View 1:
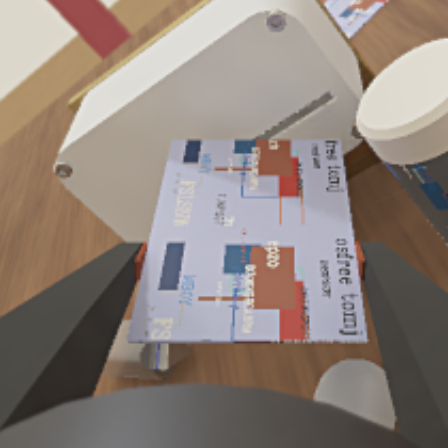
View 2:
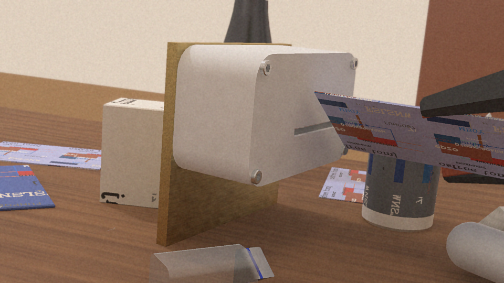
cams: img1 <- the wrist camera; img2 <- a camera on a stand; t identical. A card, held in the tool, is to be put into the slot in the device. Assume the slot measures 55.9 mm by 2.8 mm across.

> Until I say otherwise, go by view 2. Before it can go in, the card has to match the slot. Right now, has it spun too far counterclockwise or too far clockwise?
clockwise
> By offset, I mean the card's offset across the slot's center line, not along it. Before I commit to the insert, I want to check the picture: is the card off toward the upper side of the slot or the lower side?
It's off toward the upper side in the picture.
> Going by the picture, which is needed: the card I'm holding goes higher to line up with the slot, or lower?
lower
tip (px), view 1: (256, 140)
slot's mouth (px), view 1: (261, 140)
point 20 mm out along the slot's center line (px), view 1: (259, 175)
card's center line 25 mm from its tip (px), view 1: (254, 185)
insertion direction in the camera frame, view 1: [0.00, -0.59, 0.81]
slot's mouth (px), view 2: (322, 126)
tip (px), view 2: (331, 121)
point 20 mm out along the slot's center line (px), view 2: (359, 133)
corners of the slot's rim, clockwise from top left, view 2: (295, 129), (345, 118), (345, 123), (294, 135)
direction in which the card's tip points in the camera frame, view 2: [-0.84, -0.18, 0.51]
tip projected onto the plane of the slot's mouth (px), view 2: (323, 120)
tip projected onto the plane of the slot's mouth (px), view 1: (256, 133)
